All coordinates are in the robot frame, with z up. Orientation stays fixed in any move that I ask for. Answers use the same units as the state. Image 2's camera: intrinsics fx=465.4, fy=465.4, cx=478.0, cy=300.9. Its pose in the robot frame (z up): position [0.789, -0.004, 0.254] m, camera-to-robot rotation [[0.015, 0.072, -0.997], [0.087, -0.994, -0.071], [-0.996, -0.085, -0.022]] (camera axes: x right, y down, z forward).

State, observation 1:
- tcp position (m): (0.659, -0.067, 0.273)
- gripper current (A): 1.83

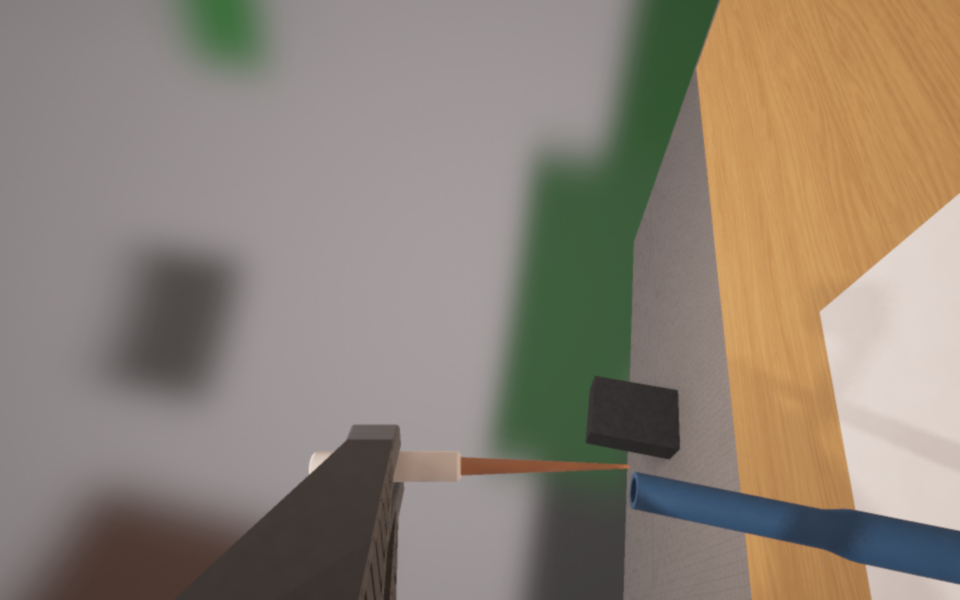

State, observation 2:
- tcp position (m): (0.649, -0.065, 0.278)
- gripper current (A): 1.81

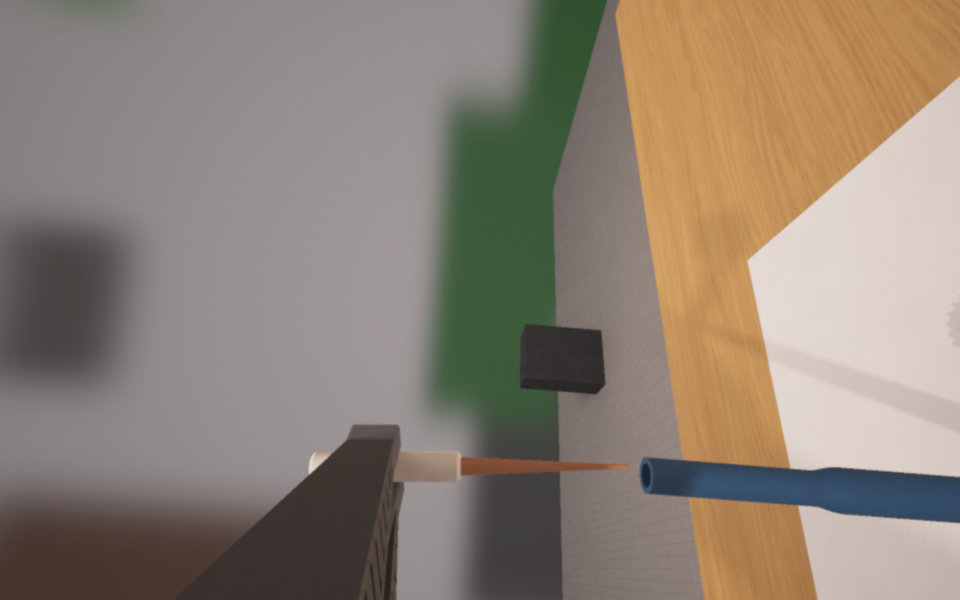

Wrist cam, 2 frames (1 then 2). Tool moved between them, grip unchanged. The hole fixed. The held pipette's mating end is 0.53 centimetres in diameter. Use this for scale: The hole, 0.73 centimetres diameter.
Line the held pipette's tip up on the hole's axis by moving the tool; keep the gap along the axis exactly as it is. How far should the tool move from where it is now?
(-0.003, -0.003, 0.000)
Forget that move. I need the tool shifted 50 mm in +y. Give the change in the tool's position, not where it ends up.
(0.000, 0.050, 0.000)
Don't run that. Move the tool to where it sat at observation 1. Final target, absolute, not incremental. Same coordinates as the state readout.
(0.659, -0.067, 0.273)
